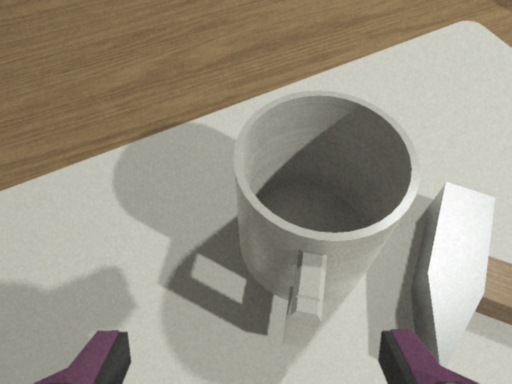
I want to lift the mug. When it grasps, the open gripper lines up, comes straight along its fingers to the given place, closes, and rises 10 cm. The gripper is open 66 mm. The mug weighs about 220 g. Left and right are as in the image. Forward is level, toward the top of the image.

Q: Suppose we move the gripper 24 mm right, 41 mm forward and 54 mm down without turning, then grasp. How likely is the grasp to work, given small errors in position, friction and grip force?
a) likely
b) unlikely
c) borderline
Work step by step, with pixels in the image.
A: Open fingertips: [234, 271] and [385, 271]
Their height above the table: 62 mm
Way in: clear.
The fingers overlap it by 23 mm from their tips.
Width at the pads: 14 mm
Once gripped, the pads press on it head-on.
Weight: about 220 g
Center of mass: [311, 220]
The pads can hold that.
Answer: a
